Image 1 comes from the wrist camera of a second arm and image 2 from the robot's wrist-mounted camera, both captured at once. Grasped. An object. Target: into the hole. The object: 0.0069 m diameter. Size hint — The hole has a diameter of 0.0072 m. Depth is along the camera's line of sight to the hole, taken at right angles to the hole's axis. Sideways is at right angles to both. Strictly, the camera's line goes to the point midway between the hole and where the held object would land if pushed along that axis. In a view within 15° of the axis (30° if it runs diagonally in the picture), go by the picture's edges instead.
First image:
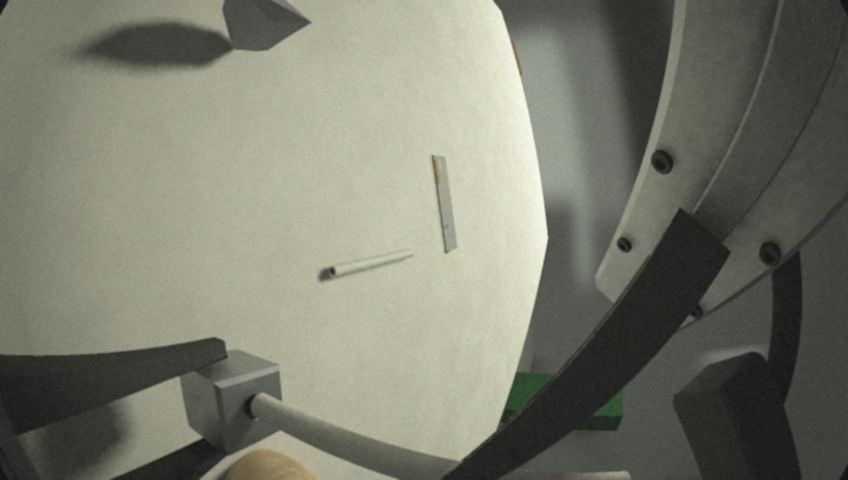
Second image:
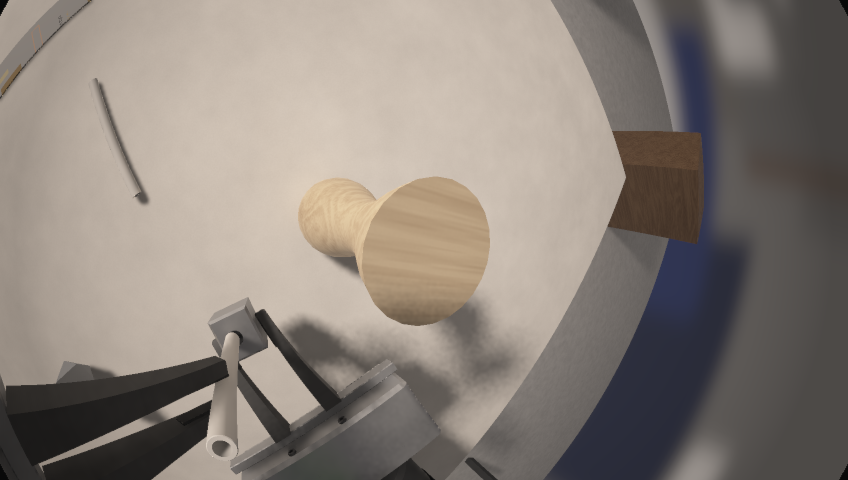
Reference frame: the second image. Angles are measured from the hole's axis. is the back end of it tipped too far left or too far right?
right
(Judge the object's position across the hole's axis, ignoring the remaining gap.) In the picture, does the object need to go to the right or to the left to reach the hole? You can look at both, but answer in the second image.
It needs to go to the right.
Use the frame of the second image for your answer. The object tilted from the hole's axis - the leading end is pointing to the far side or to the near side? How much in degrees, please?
2.9° to the far side
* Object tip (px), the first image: (260, 405)
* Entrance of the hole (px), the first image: (254, 407)
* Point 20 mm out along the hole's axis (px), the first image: (312, 433)
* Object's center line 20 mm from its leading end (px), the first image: (321, 435)
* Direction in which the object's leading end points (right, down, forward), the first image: [-0.95, -0.06, 0.32]
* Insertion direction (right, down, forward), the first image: [-0.95, 0.01, 0.32]
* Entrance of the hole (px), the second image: (235, 338)
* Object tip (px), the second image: (232, 339)
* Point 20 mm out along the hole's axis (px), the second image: (231, 353)
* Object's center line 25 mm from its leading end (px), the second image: (229, 357)
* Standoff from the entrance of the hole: 2.1 mm
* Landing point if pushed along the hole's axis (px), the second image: (232, 338)
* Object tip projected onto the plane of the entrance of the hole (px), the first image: (255, 402)
